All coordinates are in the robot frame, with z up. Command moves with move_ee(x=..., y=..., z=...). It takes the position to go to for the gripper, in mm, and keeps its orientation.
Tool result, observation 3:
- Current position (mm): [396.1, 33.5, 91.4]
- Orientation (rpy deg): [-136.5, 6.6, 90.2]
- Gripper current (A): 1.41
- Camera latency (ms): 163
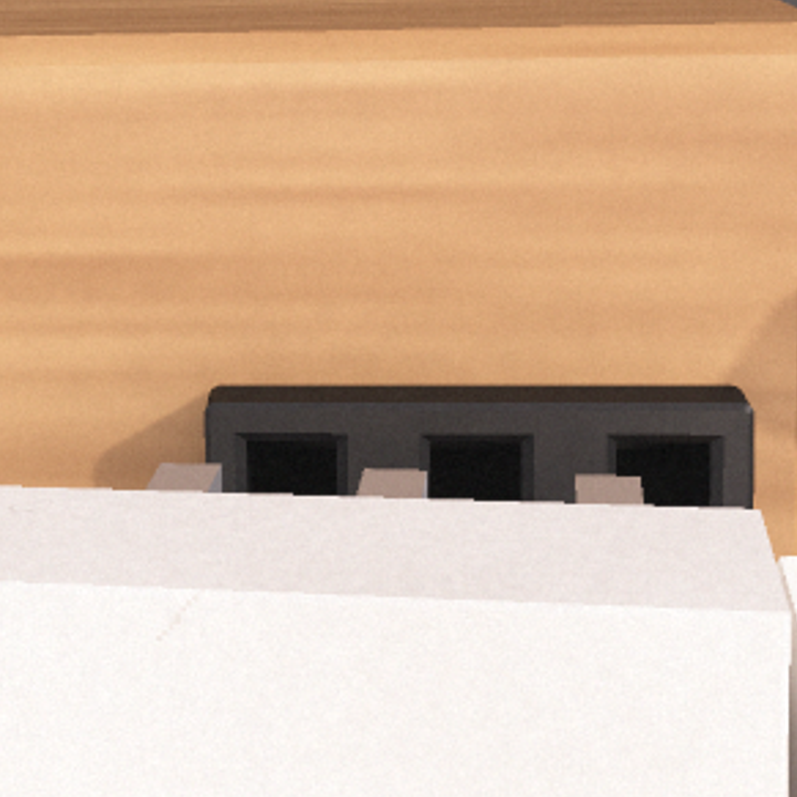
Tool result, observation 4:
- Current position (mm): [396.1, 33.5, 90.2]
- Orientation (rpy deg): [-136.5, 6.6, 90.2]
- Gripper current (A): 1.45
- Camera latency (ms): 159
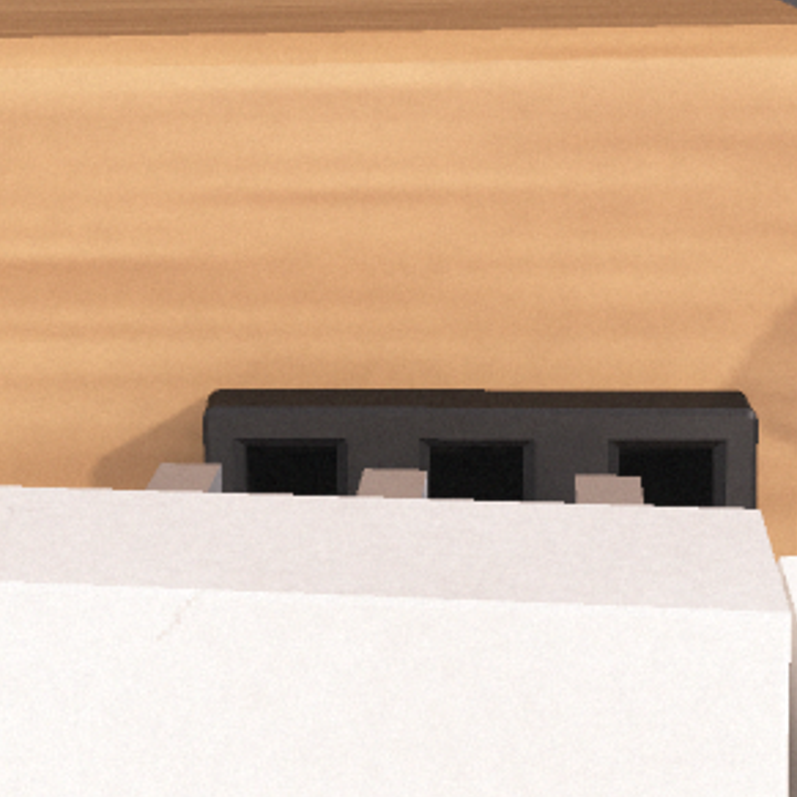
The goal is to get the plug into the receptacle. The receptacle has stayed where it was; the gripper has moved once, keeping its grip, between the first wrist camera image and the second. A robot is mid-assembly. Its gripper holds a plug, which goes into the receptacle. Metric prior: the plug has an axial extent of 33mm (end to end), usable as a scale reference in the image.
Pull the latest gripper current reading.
1.45 A

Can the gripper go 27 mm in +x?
move_ee(x=423.1, y=33.5, z=90.2)

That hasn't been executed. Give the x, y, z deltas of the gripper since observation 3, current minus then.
[0.0, 0.0, -1.2]
